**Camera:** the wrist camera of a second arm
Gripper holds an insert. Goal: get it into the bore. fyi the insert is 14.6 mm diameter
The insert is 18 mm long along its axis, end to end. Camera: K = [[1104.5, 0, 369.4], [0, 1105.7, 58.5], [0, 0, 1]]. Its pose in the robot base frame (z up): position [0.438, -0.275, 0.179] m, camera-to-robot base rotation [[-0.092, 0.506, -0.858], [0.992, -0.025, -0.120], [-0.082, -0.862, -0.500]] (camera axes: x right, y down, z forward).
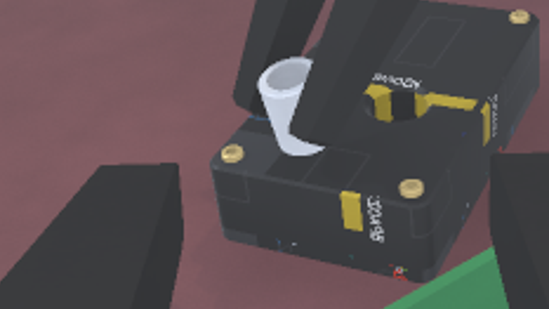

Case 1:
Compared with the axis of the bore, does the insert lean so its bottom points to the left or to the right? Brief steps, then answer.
Bottom at (308, 135)
10 mm back along its center line: (297, 103)
If it were straight, that would be at (303, 99)
The difference has a component of 6.4 px to the left
At about 4.27 px/mm, that's 6.4 / 4.27 = 1.5 mm
Its tail end leans asin(1.5 / 10) = 9° that way, so its bottom points to the right
Answer: right

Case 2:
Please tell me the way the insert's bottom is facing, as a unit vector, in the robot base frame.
[-0.12, 0.13, -0.98]

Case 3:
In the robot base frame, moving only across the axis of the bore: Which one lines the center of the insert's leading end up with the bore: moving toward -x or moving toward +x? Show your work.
Move to the right ≈ 23.3 mm, along [-0.16, 0.99, 0.00]
Move further from the camera ≈ 25.0 mm, along [-0.99, -0.16, 0.00]
x: 23.3 × -0.16 + 25.0 × -0.99 = -28.5 mm
Answer: -x

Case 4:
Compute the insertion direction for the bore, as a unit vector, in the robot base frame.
[0.00, 0.00, -1.00]

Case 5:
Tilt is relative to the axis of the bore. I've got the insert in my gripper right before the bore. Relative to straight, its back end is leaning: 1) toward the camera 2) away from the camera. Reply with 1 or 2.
1

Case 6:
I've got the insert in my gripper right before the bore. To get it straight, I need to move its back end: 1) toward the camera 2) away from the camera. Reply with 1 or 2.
2

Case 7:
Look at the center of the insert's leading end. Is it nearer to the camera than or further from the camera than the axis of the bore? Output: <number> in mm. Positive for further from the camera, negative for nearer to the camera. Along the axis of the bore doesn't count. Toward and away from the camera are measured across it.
-25.0

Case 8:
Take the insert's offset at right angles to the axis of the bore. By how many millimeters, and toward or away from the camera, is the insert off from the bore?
25.0 mm toward the camera.

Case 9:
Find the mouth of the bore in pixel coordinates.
(398, 102)

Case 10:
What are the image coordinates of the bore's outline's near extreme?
(401, 118)

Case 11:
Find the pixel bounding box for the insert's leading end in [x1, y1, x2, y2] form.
[279, 115, 337, 155]

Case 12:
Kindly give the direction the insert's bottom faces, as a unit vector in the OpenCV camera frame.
[0.22, 0.79, 0.58]

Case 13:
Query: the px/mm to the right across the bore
3.8

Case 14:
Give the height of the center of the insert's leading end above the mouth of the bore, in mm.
9.3

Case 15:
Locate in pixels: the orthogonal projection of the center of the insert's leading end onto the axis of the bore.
(395, 72)

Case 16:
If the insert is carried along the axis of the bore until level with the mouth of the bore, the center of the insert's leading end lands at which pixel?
(312, 166)

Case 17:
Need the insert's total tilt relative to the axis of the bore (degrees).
10
